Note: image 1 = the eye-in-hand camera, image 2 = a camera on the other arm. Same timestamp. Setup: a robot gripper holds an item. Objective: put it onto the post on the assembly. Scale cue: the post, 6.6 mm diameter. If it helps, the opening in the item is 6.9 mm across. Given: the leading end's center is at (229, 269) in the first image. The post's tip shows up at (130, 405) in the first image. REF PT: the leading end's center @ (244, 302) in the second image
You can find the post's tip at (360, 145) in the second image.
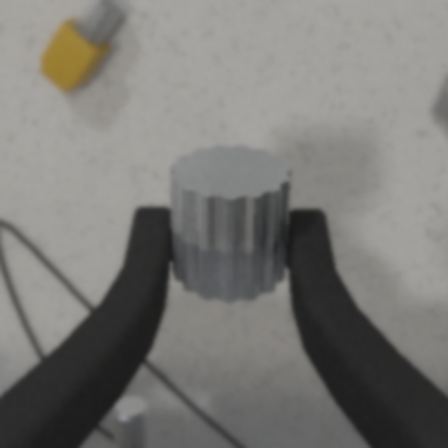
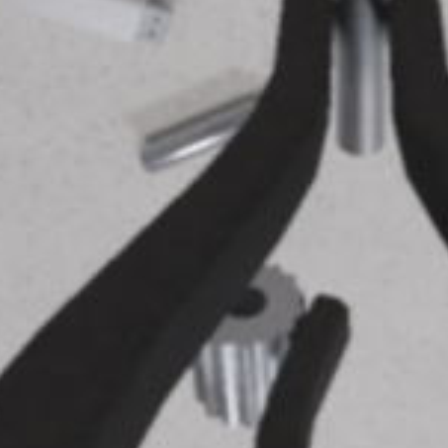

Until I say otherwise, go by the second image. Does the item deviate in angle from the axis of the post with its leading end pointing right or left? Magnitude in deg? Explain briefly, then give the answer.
Leading end at (244, 302)
10 mm back along its center line: (248, 348)
If it were straight, that would be at (248, 348)
The difference has a component of 0.0 px left
At about 6.5 px/mm, that's 0.0 / 6.5 = 0.0 mm
Its rear end leans asin(0.0 / 10) = 0° that way
So: 0°
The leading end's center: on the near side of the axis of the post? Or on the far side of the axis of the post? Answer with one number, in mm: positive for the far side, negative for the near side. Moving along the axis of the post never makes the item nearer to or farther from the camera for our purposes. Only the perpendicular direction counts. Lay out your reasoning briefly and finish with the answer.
The second image: leading end at (244, 302), post at (360, 145)
The first image: leading end at (229, 269), post at (130, 405)
Let g be the gap along the axis, d the offset away from the second image's camera, and s the offset to the right in the second image
s ≈ -17.1 mm
In the second image it looks 23.4 mm out along the axis: 0.79 g - 0.61 d - 0.05 s = 23.4
In the first image it looks 19.6 mm out along the axis: 0.74 g + 0.58 d + 0.34 s = 19.6
Solving: g = 31.4 mm, d = 3.7 mm
So: +3.7
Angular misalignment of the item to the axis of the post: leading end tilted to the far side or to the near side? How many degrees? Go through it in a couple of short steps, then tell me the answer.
Leading end at (244, 302)
10 mm back along its center line: (248, 348)
If it were straight, that would be at (248, 348)
The difference has a component of 0.0 px to the far side
At about 4.98 px/mm, that's 0.0 / 4.98 = 0.0 mm
Its rear end leans asin(0.0 / 10) = 0° that way
So: 0°
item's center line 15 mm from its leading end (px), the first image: (230, 185)
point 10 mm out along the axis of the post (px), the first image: (128, 362)
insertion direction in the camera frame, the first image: [-0.01, 0.86, 0.50]
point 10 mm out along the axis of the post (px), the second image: (360, 202)
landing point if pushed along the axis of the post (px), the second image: (231, 133)
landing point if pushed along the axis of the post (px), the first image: (226, 419)
